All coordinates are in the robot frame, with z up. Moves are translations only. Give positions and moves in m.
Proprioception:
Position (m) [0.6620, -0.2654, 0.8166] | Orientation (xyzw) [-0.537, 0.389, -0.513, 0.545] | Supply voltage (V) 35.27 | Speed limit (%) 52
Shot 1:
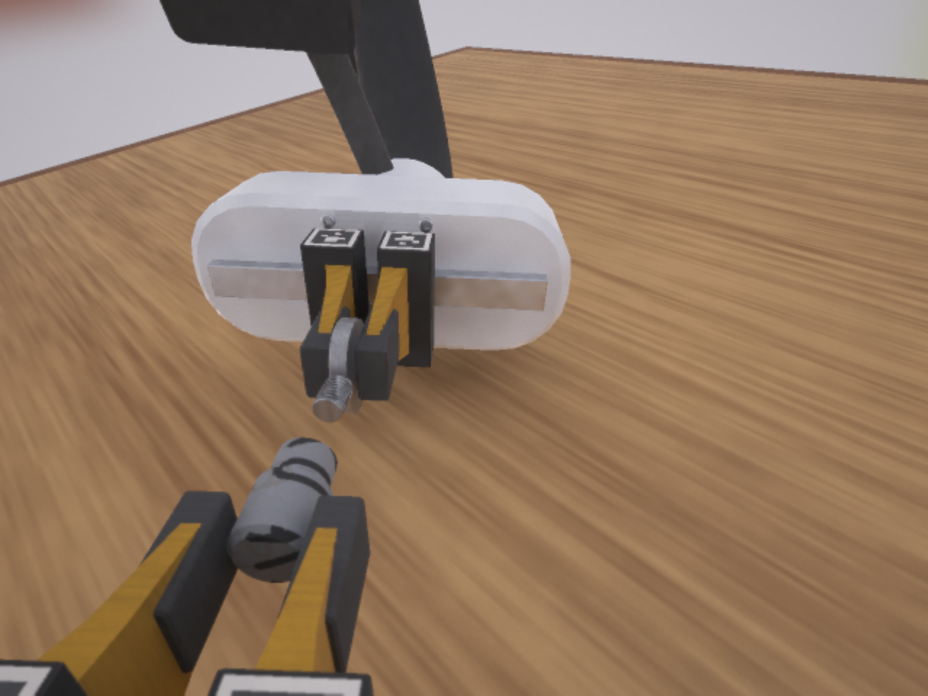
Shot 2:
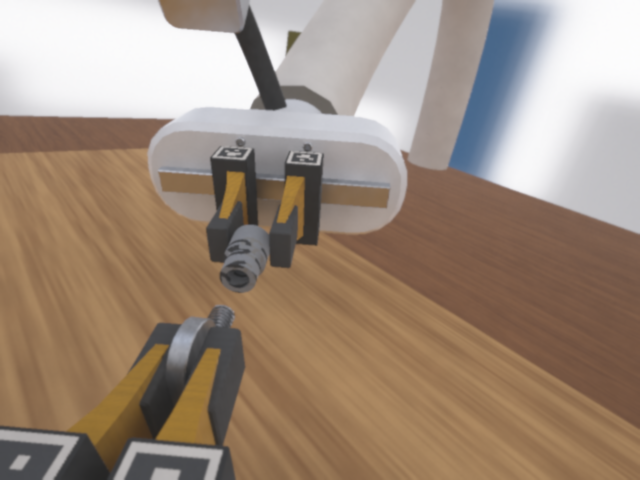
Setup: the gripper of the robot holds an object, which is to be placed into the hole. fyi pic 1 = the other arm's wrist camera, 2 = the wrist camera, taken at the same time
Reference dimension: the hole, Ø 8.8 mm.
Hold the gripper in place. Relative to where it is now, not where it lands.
[0.0000, 0.0000, 0.0000]
